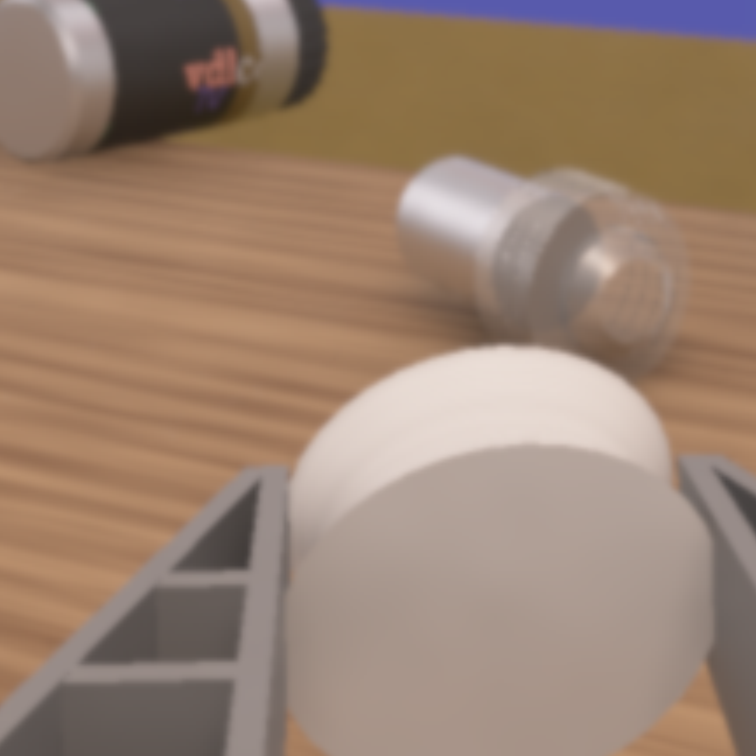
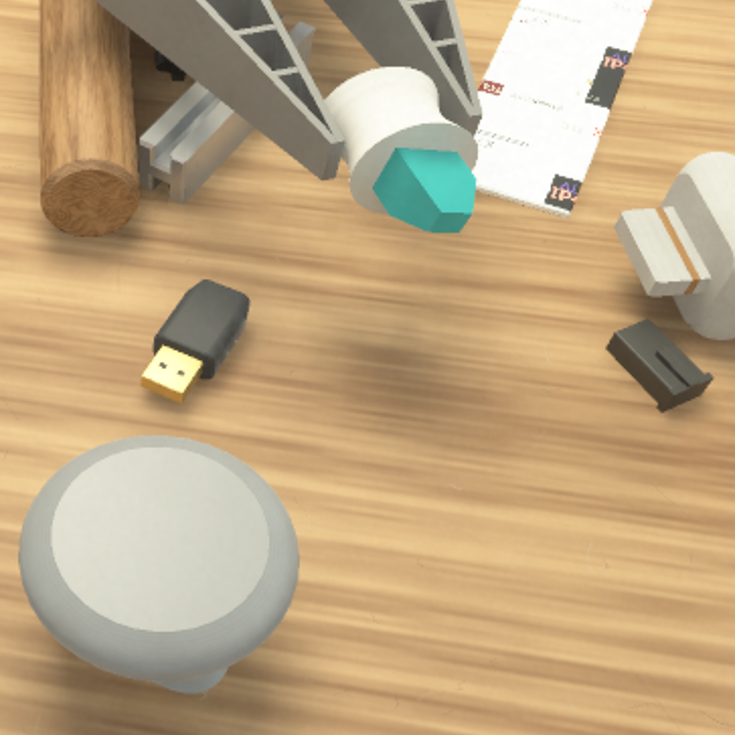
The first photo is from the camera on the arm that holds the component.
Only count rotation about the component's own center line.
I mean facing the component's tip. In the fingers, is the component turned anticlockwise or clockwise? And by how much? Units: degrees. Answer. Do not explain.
16° clockwise
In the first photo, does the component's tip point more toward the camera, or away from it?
away
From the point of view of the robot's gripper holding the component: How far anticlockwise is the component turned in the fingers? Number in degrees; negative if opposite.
16
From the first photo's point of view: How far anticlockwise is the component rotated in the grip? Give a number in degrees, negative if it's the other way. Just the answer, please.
16
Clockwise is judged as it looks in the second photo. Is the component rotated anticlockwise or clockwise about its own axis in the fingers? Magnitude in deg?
16° clockwise
